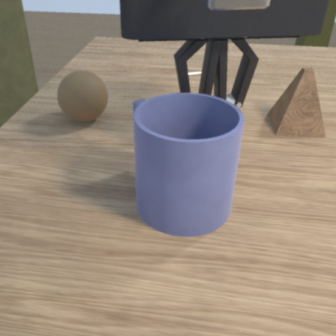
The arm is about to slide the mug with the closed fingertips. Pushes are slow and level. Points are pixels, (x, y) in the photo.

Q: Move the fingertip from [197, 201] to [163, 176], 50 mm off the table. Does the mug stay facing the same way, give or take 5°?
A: No.

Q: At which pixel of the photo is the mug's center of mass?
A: [180, 166]

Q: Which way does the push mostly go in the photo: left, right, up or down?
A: left
